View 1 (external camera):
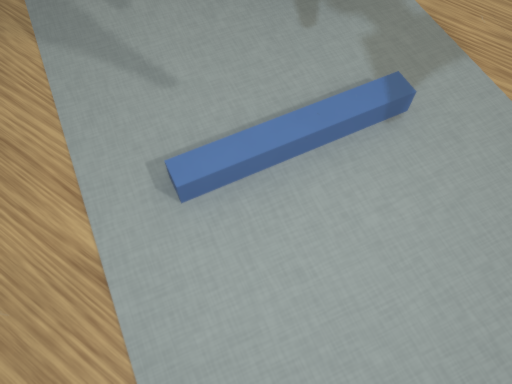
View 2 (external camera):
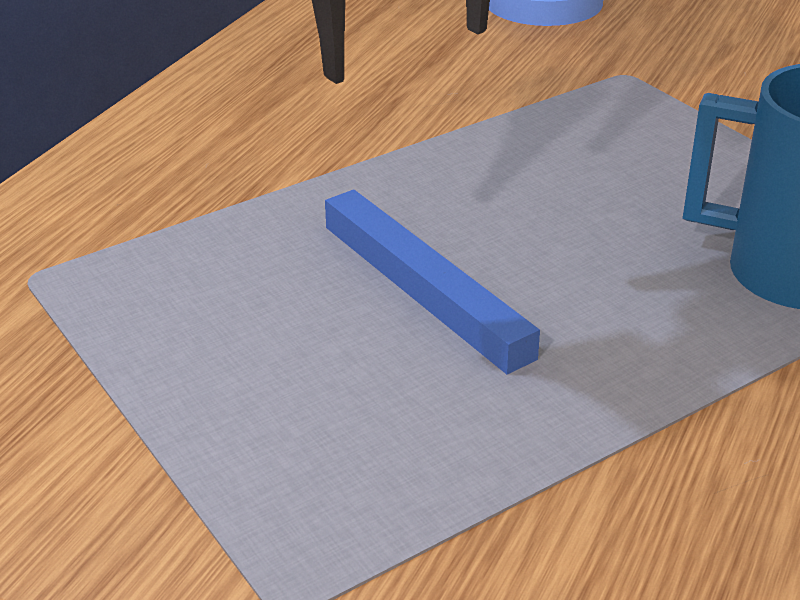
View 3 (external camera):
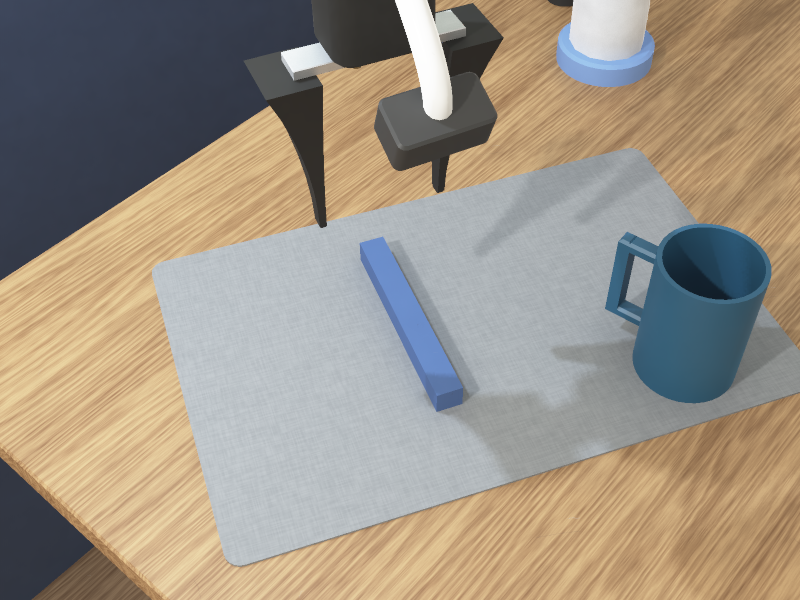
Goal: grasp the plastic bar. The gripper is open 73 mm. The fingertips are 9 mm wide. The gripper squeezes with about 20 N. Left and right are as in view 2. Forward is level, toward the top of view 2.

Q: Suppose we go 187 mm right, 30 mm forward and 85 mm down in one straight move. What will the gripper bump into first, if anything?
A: The mug
